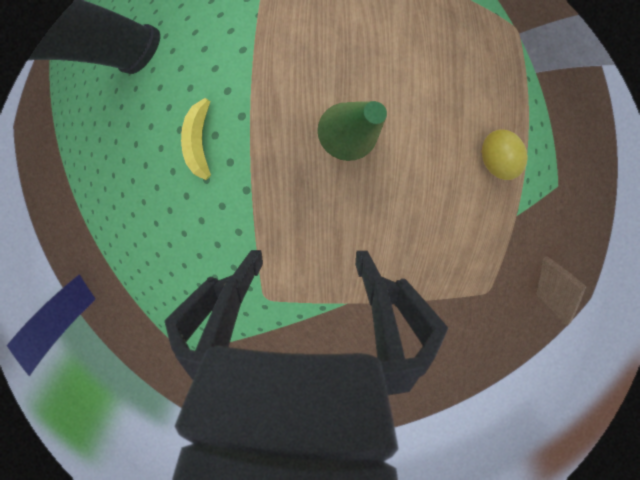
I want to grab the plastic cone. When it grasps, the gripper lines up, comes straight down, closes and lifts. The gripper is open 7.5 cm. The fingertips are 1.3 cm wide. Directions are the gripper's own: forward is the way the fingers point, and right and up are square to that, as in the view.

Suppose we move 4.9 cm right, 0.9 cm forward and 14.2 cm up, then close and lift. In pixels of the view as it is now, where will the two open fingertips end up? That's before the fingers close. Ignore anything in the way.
(322, 72) and (420, 83)

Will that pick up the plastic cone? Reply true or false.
false

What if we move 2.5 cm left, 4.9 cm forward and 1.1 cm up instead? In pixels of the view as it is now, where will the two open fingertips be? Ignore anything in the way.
(249, 224) and (323, 223)

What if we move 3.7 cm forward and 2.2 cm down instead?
(274, 258) and (348, 258)

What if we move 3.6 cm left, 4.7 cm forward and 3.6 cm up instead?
(236, 201) and (312, 198)

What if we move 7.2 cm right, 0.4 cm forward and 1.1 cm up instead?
(351, 242) and (434, 242)
